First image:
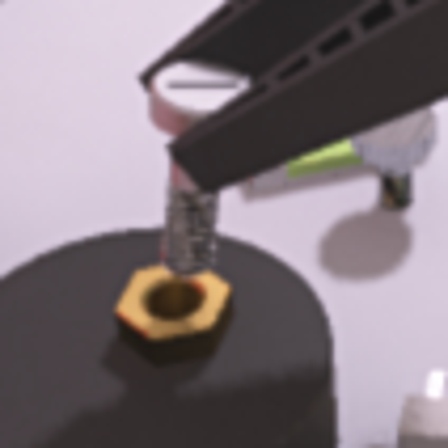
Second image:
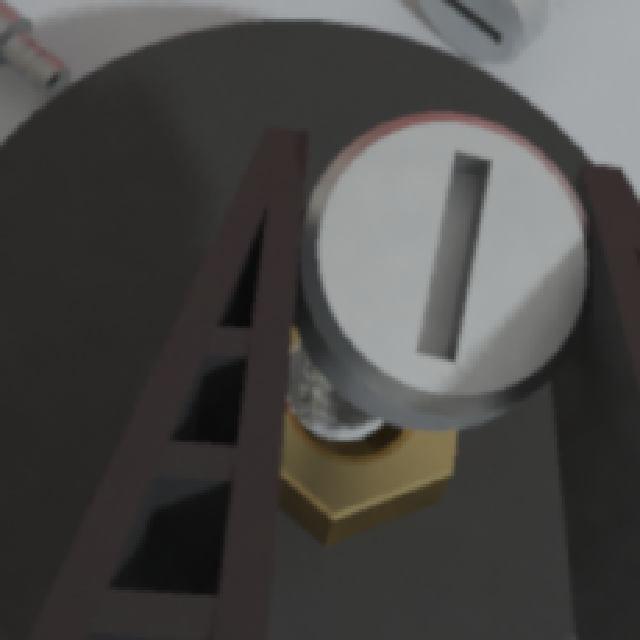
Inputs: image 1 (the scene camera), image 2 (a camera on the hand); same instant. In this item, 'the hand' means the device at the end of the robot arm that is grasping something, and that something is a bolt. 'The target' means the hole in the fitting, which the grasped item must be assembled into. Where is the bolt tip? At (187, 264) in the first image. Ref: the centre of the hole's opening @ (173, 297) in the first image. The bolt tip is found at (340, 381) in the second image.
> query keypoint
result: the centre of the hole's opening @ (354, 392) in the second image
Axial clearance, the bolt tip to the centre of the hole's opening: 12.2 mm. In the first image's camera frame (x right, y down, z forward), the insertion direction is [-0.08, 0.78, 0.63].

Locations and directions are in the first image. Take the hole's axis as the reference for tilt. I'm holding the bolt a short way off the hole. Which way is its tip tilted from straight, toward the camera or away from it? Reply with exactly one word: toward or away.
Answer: toward
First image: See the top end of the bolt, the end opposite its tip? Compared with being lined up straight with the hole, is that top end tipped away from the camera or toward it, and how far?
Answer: Away from the camera, 7 degrees.
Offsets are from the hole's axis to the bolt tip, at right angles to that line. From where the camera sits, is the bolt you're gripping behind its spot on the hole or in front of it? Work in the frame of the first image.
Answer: In front
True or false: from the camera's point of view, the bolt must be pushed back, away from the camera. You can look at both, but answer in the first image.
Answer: True
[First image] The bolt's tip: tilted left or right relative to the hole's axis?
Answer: left
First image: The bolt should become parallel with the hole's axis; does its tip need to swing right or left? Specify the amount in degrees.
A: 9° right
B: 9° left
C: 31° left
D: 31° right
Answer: A
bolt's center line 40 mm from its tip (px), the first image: (199, 121)
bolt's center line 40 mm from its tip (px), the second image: (426, 284)
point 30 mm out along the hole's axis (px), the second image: (390, 275)
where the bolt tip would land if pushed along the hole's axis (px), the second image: (328, 423)
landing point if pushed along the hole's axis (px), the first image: (191, 301)
